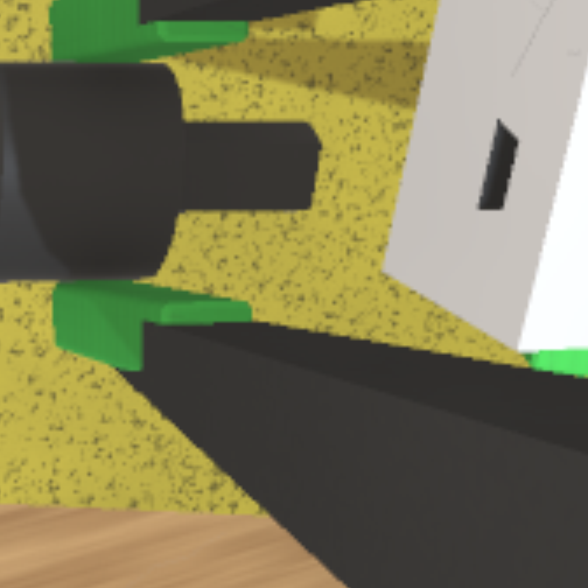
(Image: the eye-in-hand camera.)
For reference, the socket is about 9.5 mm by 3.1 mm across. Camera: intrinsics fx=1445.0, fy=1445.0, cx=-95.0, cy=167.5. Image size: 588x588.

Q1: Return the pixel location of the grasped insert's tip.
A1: (310, 171)

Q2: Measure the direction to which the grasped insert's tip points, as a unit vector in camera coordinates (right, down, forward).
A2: [0.97, -0.01, 0.23]

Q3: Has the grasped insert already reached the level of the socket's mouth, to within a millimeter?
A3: no

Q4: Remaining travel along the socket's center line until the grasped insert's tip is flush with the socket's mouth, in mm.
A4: 23 mm

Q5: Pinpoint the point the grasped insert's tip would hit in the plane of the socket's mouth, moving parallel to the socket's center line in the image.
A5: (499, 169)

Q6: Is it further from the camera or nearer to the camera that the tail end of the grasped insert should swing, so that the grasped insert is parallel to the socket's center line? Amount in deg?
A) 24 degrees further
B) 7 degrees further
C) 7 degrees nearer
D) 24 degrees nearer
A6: C

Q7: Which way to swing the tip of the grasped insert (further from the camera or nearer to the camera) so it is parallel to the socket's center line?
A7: further

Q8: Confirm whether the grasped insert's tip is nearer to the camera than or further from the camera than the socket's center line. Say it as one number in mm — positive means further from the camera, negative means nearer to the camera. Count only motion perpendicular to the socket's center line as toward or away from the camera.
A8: 0
